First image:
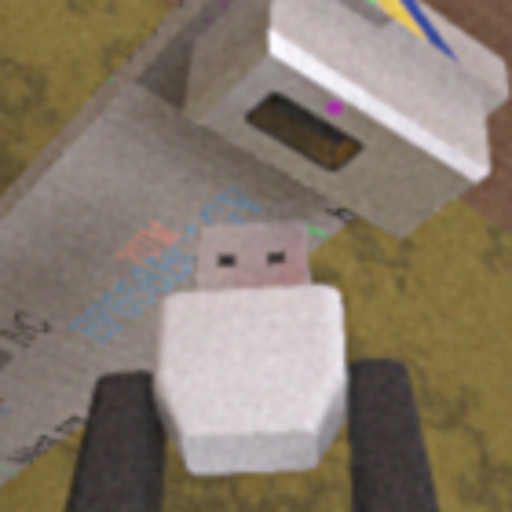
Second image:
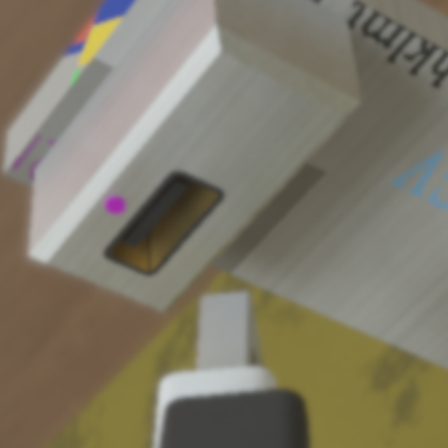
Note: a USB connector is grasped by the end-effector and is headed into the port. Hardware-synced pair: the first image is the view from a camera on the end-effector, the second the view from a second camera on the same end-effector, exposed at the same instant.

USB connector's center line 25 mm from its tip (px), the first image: [251, 418]

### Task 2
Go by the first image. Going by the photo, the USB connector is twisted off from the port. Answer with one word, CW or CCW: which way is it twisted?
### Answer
CCW
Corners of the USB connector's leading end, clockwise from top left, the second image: [200, 293], [249, 289], [267, 379], [220, 383]
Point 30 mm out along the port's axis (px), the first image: [293, 349]
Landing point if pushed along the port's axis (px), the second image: [229, 257]
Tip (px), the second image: [234, 337]
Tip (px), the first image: [254, 236]

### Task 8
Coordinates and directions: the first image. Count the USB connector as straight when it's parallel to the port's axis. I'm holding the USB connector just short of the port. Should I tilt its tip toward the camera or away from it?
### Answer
Toward the camera.

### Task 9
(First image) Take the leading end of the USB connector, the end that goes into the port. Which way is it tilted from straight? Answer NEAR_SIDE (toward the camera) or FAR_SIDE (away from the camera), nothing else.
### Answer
FAR_SIDE
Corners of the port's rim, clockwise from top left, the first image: [247, 118], [274, 93], [360, 146], [333, 169]
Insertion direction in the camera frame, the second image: [-0.09, -0.67, 0.73]

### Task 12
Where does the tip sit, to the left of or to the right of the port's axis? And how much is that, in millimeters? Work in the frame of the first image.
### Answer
Left, 4.9 mm

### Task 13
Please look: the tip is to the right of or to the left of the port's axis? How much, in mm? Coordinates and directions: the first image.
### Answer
Left, 4.9 mm
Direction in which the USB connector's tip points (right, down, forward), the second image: [-0.01, -0.64, 0.77]
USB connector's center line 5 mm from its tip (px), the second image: [233, 377]

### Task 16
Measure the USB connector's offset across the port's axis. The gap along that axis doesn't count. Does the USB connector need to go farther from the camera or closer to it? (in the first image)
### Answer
Closer to the camera, by 6.3 mm.

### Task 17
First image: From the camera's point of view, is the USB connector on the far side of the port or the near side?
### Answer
The far side
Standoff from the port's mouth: 10.6 mm
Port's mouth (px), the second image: [163, 224]

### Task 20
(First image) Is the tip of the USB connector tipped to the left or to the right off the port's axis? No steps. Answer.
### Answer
Left

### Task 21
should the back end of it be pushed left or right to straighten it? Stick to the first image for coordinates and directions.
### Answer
left
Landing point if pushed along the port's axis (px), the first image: [259, 168]
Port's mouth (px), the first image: [304, 132]

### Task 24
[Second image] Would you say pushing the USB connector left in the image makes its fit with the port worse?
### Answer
No
